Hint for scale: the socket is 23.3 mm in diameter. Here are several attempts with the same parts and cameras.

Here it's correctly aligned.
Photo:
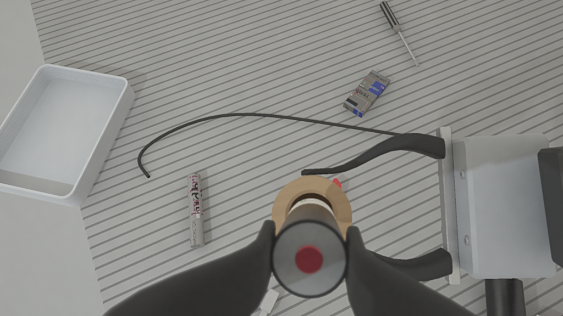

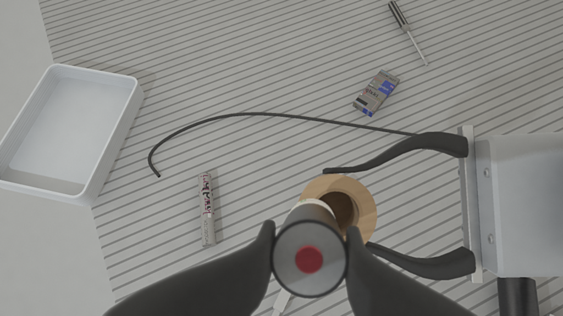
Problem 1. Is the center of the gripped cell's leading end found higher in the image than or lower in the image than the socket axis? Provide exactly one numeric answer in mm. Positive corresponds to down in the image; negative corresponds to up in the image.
1
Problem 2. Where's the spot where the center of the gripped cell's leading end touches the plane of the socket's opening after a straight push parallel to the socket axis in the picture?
(311, 216)

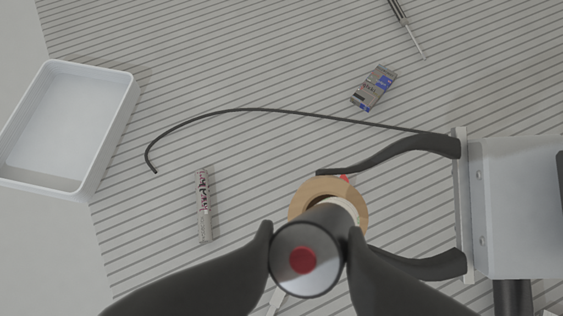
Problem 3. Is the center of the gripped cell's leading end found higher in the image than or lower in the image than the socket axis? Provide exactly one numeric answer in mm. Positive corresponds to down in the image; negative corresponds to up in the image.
-2
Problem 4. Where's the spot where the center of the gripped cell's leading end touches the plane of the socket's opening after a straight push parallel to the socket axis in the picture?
(332, 213)

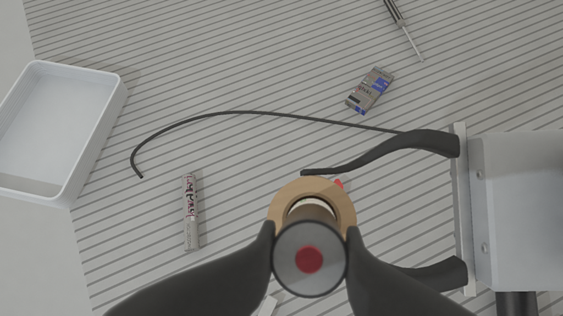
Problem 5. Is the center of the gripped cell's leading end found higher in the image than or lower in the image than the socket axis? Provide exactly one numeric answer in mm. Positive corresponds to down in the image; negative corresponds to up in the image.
0
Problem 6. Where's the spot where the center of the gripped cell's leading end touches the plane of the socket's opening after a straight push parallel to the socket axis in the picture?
(311, 221)

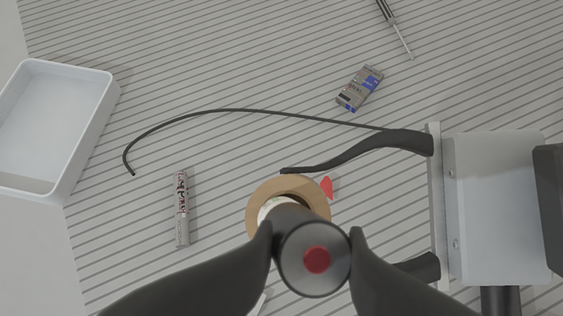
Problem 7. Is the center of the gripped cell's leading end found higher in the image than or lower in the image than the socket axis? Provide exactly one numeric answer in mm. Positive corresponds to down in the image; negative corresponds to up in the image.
0
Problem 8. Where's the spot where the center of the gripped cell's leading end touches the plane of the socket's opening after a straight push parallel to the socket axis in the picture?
(282, 218)

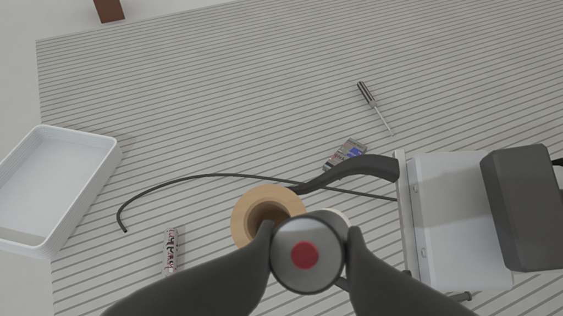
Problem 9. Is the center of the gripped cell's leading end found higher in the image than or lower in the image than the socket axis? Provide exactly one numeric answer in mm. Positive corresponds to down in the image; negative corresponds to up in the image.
7
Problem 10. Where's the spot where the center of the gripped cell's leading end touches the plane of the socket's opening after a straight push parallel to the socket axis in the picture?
(326, 235)

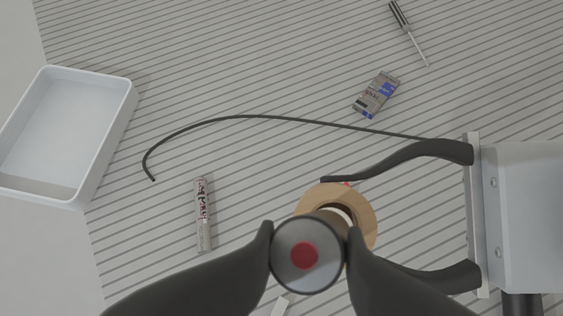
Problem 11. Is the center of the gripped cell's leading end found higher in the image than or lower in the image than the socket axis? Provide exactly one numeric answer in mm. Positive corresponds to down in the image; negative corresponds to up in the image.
0
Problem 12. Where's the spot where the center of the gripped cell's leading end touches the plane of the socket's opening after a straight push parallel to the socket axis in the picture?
(328, 227)
